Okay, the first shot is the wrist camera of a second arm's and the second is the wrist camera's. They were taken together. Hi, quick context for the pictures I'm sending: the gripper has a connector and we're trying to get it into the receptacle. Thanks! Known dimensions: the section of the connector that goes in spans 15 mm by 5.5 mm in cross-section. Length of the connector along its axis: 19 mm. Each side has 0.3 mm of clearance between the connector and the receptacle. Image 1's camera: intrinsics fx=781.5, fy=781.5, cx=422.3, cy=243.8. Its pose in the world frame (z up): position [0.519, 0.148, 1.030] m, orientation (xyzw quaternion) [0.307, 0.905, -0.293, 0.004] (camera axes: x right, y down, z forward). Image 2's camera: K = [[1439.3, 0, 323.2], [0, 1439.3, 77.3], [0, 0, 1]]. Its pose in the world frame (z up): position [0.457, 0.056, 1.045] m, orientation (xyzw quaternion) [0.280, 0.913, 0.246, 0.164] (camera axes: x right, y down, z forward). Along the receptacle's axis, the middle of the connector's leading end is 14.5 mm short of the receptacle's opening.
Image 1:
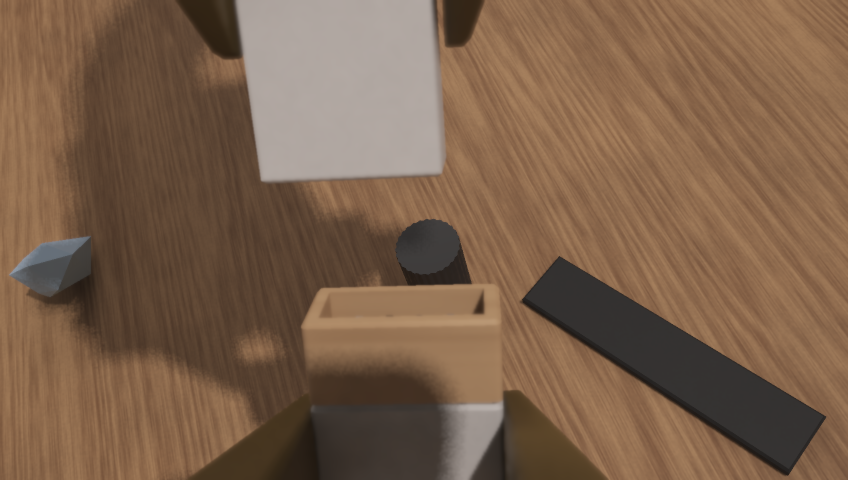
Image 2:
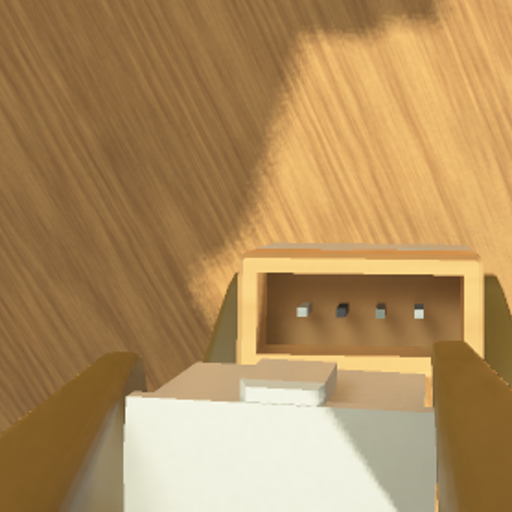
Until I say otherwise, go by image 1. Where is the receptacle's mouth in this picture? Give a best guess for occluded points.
(403, 302)

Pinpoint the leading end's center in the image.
(356, 172)

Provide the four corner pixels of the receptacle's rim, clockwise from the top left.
(329, 292), (483, 288), (484, 314), (318, 318)

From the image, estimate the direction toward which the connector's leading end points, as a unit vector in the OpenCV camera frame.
[0.07, 0.94, 0.34]

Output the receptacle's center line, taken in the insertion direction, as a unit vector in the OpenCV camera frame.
[0.05, 0.94, 0.34]

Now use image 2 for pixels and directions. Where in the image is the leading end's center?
(309, 409)

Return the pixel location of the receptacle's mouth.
(359, 314)

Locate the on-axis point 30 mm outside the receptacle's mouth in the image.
(339, 360)

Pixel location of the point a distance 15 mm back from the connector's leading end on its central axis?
(285, 450)

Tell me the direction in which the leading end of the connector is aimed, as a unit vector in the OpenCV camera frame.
[0.08, 0.08, 0.99]

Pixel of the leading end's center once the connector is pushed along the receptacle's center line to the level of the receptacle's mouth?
(323, 381)

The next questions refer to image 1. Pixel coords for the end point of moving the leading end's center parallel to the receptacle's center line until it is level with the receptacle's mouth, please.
(369, 325)

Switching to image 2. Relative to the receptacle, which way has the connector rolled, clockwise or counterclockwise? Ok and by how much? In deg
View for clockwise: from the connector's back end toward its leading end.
clockwise, 1.8°

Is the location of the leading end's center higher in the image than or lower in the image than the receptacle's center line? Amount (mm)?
lower, 5.0 mm

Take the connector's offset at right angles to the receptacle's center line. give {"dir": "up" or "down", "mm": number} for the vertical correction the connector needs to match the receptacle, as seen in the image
{"dir": "up", "mm": 5.0}

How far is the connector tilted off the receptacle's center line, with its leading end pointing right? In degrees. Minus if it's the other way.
0.8

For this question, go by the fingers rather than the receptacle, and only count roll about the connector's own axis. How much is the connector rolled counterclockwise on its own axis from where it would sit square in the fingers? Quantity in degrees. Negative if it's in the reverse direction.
-4.7

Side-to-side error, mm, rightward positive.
-2.8 mm

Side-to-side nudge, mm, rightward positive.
2.8 mm
